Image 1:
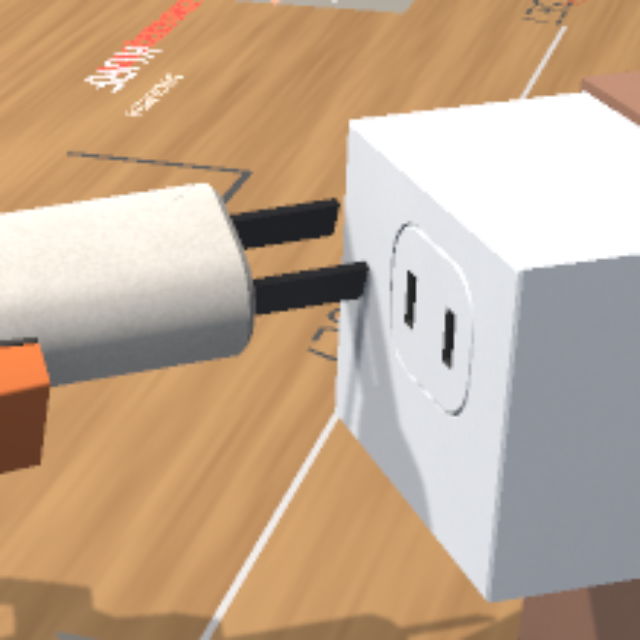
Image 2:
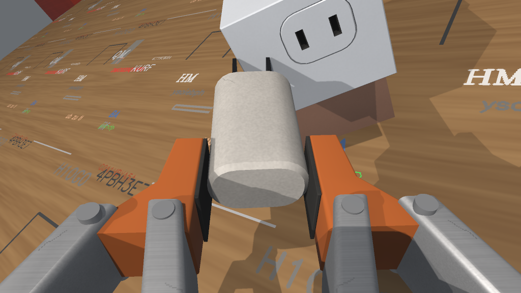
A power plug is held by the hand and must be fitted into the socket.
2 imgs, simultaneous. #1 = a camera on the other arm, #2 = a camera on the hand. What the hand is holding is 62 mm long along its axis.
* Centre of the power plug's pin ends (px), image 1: (350, 247)
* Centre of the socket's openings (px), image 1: (429, 319)
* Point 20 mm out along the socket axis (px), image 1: (285, 339)
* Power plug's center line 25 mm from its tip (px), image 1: (184, 274)
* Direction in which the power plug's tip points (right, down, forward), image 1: [0.97, -0.18, 0.15]
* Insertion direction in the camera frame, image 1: [0.97, -0.15, 0.17]
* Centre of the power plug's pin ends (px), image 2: (251, 64)
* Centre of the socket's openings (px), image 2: (318, 32)
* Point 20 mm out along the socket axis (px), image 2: (328, 59)
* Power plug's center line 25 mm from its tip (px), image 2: (253, 103)
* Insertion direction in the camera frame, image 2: [-0.03, -0.68, 0.74]
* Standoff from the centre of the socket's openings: 0.3 mm
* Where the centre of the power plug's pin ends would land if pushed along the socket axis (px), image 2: (251, 64)
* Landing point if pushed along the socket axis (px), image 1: (352, 247)

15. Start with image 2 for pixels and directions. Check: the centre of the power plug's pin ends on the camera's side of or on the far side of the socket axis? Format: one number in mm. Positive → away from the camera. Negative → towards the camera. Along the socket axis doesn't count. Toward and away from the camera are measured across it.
6.6

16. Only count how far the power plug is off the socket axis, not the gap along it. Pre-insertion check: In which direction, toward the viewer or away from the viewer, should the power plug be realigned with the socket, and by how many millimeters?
Toward the viewer, 6.6 mm

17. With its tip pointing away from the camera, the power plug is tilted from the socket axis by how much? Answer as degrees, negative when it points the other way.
-2

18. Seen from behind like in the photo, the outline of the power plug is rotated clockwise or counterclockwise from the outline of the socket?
clockwise

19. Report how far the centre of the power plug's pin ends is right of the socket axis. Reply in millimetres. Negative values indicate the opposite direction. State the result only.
-26.9

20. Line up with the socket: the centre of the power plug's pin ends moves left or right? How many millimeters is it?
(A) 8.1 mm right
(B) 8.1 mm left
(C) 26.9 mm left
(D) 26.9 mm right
D

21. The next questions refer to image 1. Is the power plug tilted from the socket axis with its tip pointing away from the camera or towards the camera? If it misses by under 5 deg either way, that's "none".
none
